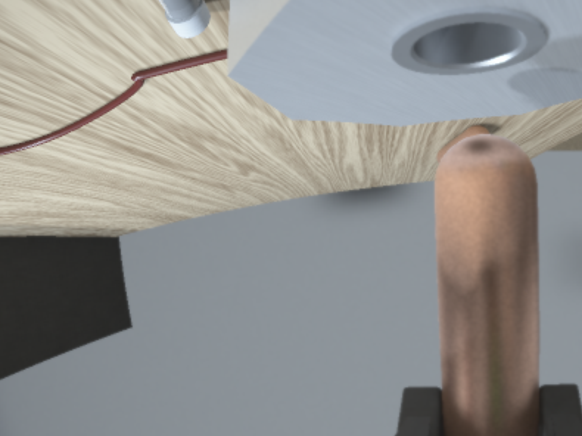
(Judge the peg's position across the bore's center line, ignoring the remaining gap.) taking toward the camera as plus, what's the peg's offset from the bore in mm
-9 mm

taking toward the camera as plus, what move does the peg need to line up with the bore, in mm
+9 mm

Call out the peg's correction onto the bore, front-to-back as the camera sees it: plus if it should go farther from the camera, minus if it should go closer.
-9 mm

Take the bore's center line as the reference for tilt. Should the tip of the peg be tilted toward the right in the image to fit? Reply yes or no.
no

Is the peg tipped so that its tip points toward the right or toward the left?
Its tip points toward the right.

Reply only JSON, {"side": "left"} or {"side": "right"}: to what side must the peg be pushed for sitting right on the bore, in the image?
{"side": "left"}

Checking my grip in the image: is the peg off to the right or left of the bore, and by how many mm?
Right, 1 mm
